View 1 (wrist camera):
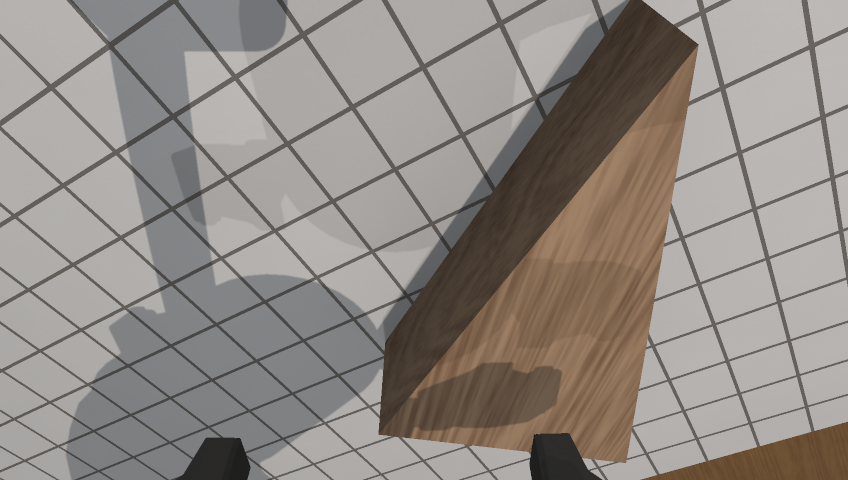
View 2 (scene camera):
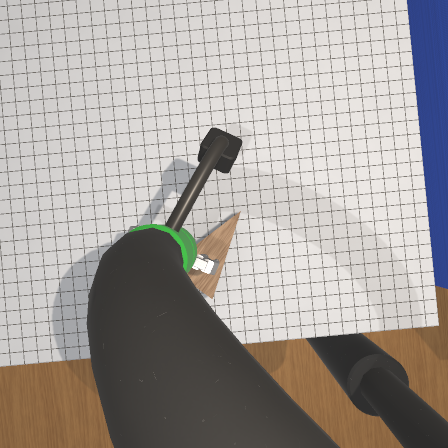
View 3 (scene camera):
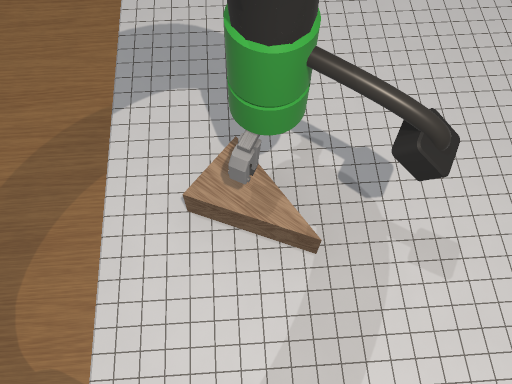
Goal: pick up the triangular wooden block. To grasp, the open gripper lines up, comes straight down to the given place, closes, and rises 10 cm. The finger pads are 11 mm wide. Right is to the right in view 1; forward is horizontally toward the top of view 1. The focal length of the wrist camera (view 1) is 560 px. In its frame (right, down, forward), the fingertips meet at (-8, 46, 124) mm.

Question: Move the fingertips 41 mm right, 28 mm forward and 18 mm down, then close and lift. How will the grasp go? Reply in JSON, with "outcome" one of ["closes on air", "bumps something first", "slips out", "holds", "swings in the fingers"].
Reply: {"outcome": "closes on air"}

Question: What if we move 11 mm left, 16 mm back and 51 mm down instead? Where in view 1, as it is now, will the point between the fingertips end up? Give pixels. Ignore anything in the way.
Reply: (363, 336)

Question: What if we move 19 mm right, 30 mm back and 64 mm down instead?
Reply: (457, 335)
